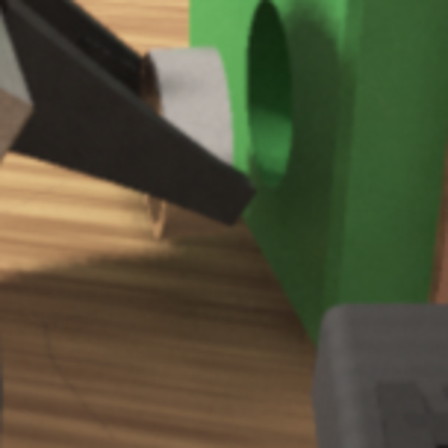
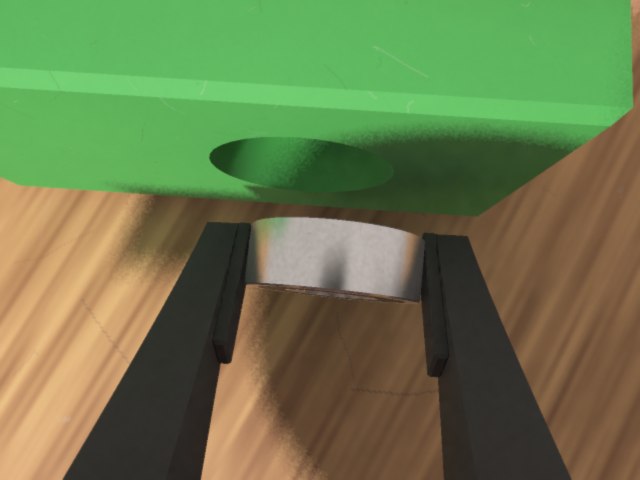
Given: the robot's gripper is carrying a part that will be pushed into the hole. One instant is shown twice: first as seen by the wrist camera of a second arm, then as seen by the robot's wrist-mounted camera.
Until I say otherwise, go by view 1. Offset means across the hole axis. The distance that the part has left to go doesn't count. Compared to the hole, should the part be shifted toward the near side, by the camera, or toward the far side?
Toward the far side, 5 mm.
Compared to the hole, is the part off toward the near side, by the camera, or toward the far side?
Toward the near side, 5 mm.
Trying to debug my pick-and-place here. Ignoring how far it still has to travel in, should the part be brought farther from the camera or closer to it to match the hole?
Farther
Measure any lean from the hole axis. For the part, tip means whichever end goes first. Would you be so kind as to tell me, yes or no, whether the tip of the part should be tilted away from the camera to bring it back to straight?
Yes
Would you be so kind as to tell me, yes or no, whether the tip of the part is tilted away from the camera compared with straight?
No
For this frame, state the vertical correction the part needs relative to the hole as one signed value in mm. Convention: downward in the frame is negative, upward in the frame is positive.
+7 mm
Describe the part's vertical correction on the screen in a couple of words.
Move it up
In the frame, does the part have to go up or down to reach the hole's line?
It has to go up in the frame.
